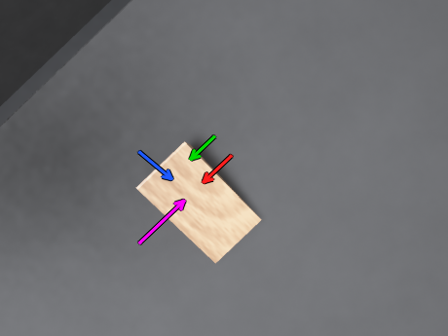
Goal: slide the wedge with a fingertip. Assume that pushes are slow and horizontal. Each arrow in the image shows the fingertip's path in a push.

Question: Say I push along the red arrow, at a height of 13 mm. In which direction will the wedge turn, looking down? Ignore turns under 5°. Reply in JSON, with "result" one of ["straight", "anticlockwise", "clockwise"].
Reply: {"result": "straight"}
